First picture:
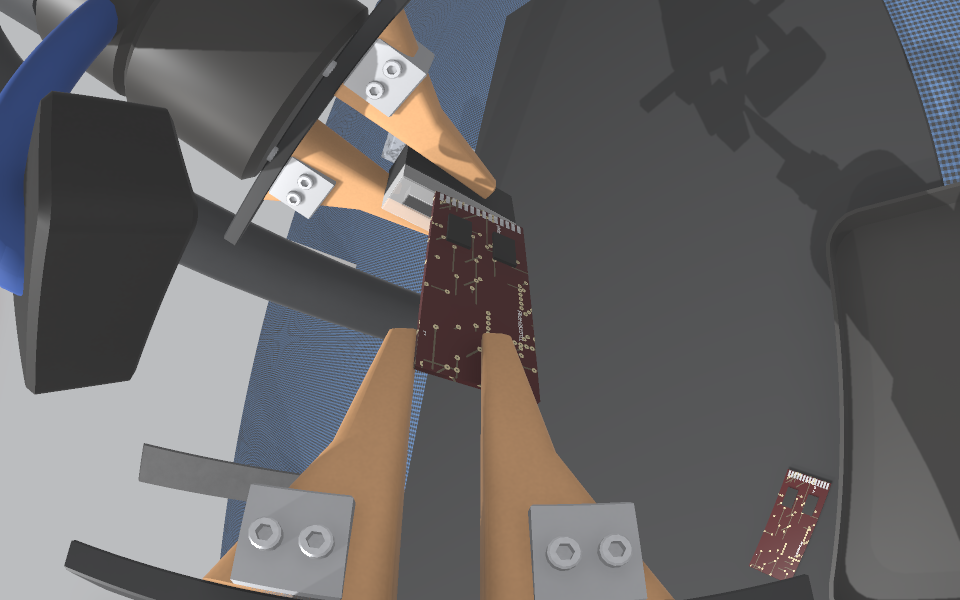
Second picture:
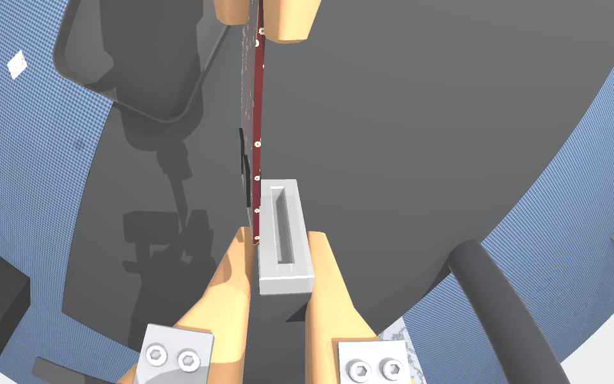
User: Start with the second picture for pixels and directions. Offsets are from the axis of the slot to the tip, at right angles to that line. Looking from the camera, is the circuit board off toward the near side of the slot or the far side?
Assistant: Far side
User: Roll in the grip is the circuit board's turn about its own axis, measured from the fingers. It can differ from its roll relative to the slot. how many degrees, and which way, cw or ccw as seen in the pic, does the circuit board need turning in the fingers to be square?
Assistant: 22.9° ccw
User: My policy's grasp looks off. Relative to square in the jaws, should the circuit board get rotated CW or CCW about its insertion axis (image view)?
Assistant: CCW
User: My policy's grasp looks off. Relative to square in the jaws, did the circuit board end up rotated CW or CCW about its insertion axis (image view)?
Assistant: CW
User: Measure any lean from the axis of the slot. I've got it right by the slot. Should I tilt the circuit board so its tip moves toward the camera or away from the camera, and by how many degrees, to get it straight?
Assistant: Tip toward the camera, 2.3°
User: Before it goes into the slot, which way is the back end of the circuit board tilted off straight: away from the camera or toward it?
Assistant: The back end is tilted 2.3° toward the camera.
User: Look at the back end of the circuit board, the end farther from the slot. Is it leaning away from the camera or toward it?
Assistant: Toward it
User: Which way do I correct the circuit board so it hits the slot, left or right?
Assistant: right
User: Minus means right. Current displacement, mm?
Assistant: 9.4 mm
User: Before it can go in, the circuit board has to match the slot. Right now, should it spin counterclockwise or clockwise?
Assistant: clockwise
